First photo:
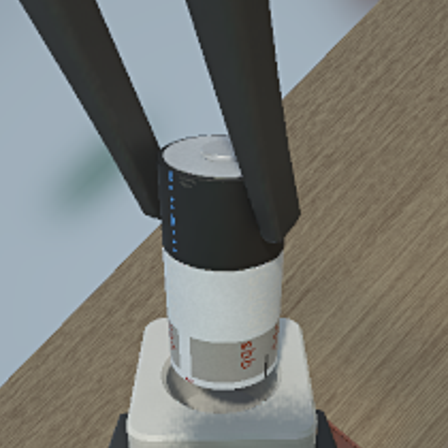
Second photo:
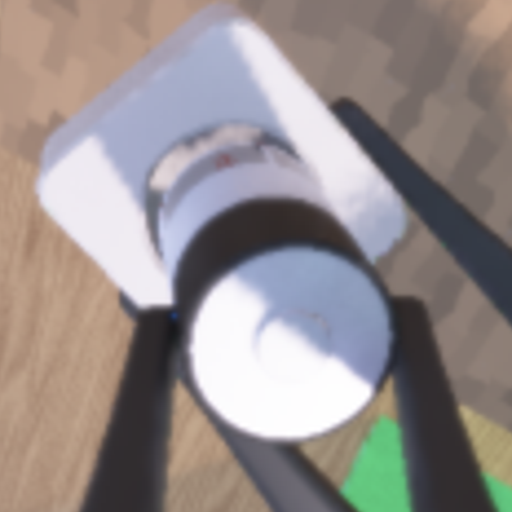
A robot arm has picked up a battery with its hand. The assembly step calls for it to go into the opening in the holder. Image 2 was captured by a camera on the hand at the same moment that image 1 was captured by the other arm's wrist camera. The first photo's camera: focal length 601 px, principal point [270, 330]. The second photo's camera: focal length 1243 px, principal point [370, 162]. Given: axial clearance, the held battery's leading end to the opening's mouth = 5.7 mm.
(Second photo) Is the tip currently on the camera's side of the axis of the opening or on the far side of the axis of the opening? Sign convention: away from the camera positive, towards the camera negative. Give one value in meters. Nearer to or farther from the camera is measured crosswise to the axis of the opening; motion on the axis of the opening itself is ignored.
0.0005

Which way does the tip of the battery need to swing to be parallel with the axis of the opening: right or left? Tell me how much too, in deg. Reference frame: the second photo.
0 degrees

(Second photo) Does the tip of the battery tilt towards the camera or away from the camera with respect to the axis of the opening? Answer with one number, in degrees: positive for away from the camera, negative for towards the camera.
0
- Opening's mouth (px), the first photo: [222, 371]
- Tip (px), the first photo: [224, 355]
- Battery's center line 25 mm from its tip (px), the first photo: [224, 266]
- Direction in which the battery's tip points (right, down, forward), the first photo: [-0.04, 0.81, 0.58]
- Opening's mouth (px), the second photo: [233, 212]
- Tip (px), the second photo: [243, 223]
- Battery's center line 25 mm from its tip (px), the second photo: [264, 275]
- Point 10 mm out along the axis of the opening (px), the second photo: [240, 230]
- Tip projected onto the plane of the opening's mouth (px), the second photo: [239, 213]
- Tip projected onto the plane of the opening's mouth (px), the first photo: [224, 373]

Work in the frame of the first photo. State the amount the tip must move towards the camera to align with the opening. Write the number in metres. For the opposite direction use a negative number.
-0.0007

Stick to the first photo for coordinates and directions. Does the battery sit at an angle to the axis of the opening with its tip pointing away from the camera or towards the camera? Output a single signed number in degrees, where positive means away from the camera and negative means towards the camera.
0
